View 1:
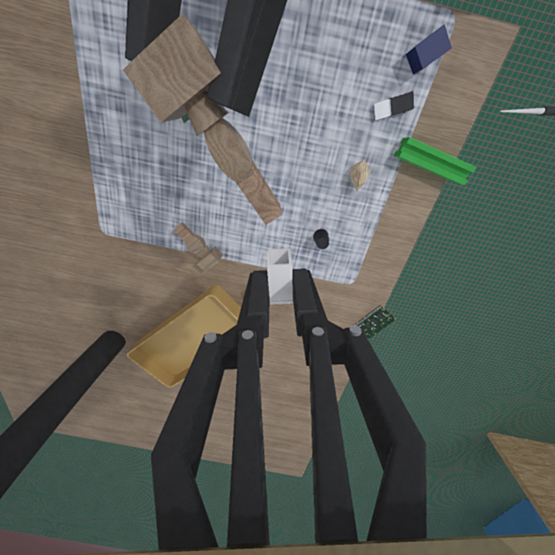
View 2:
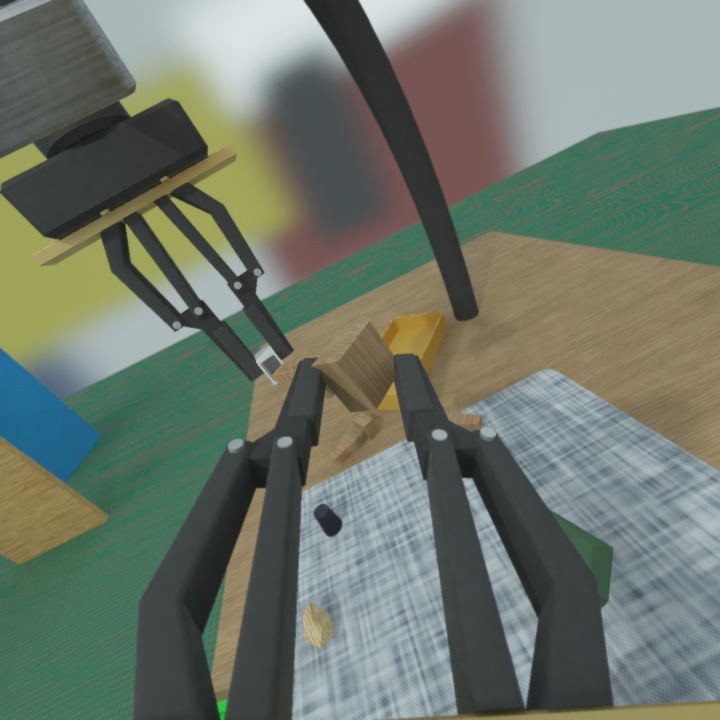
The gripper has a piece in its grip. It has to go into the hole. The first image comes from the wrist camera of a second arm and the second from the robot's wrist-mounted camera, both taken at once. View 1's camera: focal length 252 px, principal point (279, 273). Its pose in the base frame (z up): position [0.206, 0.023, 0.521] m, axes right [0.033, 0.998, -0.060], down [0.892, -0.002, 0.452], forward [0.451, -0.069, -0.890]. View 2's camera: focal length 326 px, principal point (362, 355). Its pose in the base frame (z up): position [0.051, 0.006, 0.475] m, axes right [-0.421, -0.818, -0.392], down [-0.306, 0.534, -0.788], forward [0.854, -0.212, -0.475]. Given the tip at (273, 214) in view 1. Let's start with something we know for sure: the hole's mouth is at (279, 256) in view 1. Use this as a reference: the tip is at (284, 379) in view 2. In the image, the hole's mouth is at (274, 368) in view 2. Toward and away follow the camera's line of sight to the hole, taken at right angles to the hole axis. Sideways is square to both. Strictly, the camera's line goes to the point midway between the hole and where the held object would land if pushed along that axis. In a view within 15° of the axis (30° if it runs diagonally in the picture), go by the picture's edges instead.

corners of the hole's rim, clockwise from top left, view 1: (270, 250), (287, 249), (289, 263), (269, 264)
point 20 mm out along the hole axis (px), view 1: (277, 224)
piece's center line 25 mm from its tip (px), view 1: (245, 173)
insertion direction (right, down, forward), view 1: [0.04, 0.83, 0.55]
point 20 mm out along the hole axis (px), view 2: (278, 376)
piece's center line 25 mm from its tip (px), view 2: (307, 375)
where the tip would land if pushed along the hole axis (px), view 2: (278, 369)
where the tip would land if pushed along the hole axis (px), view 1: (275, 254)
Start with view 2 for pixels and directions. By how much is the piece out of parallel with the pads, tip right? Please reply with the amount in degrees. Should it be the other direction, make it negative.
-42.9
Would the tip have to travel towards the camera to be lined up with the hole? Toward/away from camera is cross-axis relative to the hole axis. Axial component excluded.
yes
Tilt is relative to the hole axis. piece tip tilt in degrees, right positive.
-28.2
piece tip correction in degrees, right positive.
28.2
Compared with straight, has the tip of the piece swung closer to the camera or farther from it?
farther
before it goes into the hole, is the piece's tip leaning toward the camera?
no
